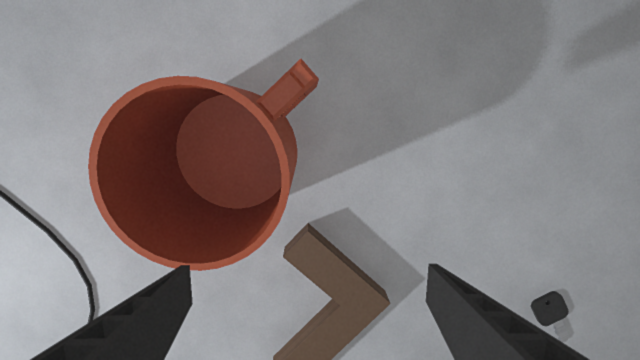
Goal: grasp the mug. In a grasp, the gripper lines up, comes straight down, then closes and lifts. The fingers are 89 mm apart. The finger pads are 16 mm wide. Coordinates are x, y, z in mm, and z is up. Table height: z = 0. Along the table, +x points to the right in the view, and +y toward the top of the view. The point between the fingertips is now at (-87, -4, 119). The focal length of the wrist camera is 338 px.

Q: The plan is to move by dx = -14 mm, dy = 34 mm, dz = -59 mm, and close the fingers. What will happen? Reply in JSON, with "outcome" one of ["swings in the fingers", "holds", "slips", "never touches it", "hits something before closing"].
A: {"outcome": "holds"}
